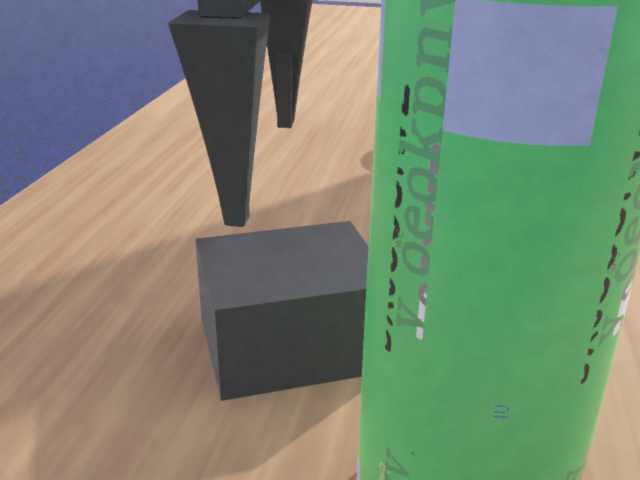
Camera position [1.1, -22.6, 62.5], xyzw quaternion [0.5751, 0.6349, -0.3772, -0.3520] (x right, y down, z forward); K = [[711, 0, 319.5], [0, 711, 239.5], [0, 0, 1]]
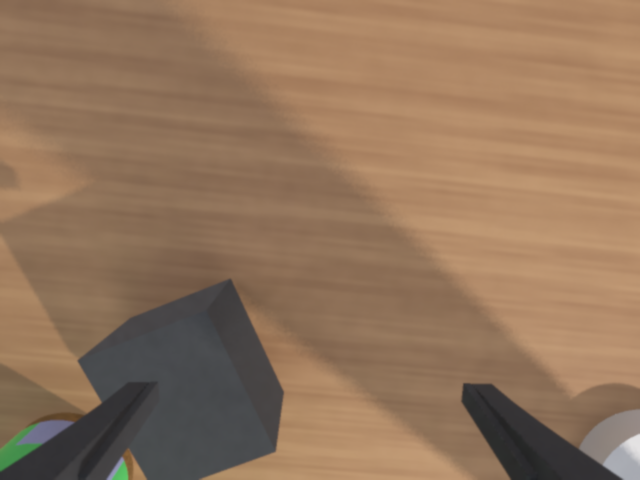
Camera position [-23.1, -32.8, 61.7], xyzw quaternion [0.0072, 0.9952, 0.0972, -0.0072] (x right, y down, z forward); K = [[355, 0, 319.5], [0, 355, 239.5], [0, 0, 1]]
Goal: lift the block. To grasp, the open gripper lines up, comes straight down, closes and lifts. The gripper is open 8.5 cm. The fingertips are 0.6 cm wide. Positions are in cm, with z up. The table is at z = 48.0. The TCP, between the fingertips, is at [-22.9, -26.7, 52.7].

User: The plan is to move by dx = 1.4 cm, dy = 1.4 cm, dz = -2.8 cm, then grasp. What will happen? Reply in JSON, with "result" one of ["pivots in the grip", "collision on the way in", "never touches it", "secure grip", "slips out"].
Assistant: {"result": "collision on the way in"}

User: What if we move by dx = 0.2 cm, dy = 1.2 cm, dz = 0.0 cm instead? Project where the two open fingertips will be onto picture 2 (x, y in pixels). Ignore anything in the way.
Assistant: [157, 428] and [452, 429]

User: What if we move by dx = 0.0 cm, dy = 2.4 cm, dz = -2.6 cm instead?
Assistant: [196, 407] and [429, 408]
